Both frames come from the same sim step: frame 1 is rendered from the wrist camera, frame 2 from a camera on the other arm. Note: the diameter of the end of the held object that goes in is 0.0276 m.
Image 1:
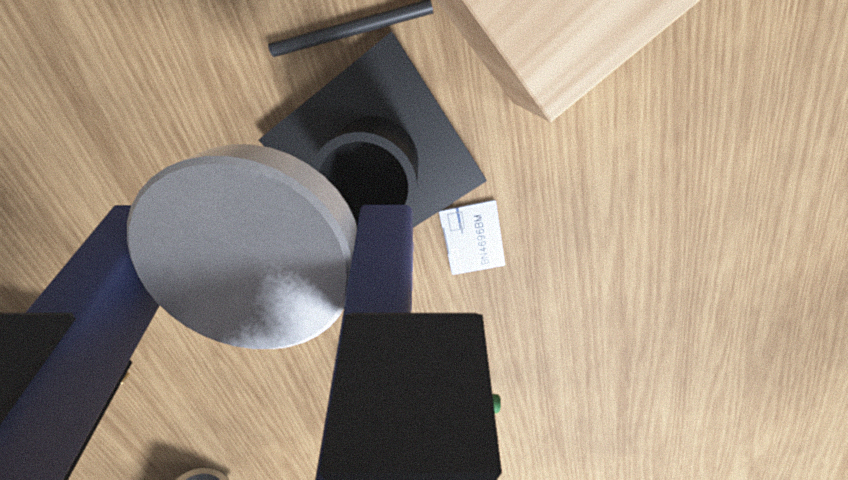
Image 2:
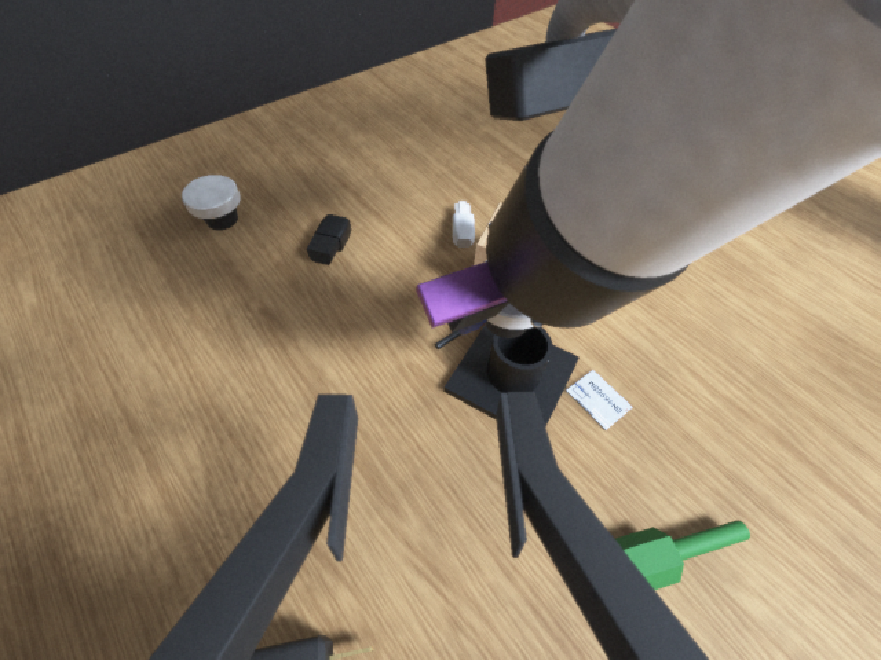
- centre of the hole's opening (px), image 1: [363, 187]
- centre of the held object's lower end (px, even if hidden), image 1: [291, 208]
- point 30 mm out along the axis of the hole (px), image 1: [344, 227]
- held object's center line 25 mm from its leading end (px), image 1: [247, 259]
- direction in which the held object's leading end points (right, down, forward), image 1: [0.00, -0.44, 0.90]
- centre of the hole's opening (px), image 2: [522, 343]
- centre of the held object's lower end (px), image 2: [506, 318]
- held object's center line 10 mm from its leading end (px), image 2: [509, 306]
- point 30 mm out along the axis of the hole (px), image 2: [533, 311]
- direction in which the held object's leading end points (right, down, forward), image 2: [-0.03, 0.56, 0.83]
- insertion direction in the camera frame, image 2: [-0.03, 0.56, 0.83]
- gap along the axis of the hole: 26.4 mm
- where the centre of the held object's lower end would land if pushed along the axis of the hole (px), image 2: [499, 346]
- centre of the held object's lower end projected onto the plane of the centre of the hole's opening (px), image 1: [319, 176]
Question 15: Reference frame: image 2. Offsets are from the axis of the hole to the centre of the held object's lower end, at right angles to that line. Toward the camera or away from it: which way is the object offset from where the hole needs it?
Toward
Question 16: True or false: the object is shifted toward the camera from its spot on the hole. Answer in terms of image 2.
True
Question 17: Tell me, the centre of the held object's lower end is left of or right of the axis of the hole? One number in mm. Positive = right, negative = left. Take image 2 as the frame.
-11.9
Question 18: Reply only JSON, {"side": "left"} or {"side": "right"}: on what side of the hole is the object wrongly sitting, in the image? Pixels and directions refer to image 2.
{"side": "left"}
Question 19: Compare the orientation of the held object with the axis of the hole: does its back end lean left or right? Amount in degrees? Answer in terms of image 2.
0°
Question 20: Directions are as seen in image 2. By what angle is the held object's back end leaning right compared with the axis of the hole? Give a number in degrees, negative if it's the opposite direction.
0
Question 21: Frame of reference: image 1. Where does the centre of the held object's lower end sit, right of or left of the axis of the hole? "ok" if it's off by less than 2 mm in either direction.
left
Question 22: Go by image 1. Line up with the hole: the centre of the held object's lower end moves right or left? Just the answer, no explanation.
right
